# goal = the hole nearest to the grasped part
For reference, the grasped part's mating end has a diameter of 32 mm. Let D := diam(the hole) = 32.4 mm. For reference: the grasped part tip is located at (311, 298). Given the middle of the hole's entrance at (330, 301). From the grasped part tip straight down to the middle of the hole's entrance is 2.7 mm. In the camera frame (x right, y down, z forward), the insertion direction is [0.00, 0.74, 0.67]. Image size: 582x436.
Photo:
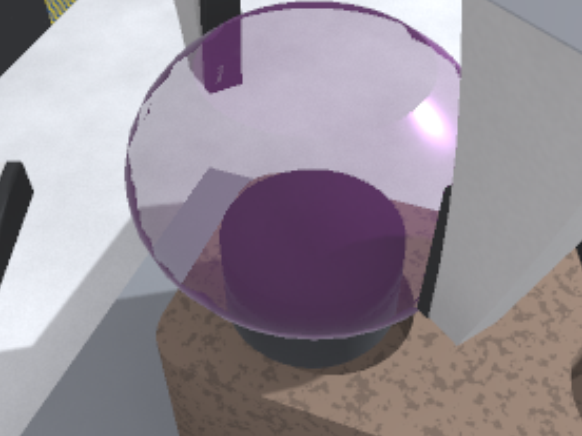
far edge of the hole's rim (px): (331, 238)
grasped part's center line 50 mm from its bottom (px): (314, 79)
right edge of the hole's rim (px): (414, 303)
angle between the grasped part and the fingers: 3°
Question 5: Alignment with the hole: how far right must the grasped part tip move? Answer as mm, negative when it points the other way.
3.5
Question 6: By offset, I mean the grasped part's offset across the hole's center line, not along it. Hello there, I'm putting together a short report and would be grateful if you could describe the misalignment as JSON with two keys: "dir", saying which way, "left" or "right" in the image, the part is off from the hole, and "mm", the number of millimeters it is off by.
{"dir": "left", "mm": 3.5}
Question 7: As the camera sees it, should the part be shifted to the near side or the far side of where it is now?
the far side
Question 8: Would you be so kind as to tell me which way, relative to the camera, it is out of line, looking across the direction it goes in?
Toward the camera
